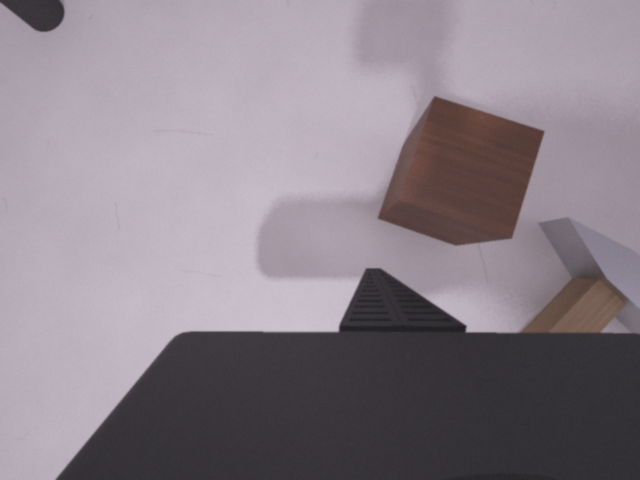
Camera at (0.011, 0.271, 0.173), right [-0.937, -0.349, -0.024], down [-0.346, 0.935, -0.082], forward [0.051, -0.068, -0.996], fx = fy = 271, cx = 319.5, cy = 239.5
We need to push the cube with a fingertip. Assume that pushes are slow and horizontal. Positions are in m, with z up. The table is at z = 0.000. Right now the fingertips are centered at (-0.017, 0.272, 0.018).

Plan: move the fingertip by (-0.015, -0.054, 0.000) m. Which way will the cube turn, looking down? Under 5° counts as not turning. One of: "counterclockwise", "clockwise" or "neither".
neither
